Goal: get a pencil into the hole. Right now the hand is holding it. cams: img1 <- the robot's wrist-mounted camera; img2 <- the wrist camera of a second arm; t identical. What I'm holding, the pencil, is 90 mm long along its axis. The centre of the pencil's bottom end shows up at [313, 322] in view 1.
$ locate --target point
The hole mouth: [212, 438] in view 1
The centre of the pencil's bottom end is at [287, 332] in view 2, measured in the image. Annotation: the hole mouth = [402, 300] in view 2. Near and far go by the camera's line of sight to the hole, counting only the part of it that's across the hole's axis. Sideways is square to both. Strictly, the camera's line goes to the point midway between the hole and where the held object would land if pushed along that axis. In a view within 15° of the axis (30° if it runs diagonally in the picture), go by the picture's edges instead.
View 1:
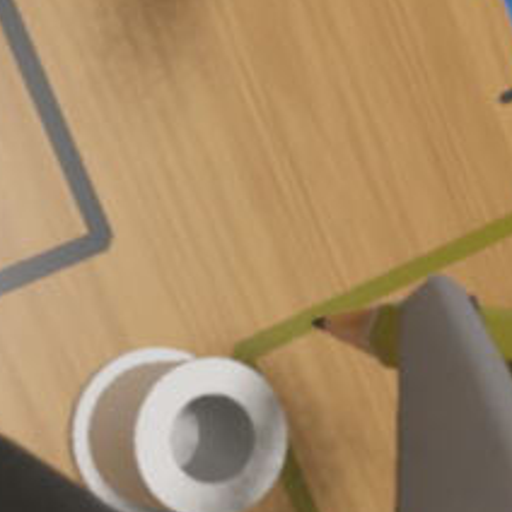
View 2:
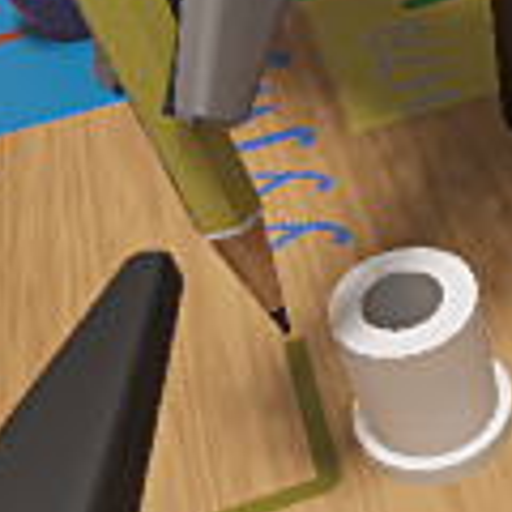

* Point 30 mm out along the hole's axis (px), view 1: [298, 446]
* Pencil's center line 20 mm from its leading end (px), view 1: [396, 333]
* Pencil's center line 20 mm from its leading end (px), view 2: [228, 214]
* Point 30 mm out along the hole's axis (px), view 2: [356, 143]
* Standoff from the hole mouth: 10.8 mm
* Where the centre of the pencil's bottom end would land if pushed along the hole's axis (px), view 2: [308, 383]
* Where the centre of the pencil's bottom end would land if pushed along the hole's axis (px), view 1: [283, 325]
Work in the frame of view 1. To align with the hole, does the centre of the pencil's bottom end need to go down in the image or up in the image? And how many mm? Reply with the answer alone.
16.0 mm down
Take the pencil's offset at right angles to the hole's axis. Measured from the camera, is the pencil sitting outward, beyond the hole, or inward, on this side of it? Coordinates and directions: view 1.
Outward
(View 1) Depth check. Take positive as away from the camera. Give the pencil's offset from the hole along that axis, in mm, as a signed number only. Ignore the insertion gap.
+10.8
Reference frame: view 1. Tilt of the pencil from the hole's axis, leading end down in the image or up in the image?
Up
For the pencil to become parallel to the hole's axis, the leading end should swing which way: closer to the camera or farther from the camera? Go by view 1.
Farther
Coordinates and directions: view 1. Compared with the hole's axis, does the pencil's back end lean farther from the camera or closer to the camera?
Farther
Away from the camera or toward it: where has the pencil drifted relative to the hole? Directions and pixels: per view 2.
Toward it
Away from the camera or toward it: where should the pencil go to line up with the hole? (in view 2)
Away from it
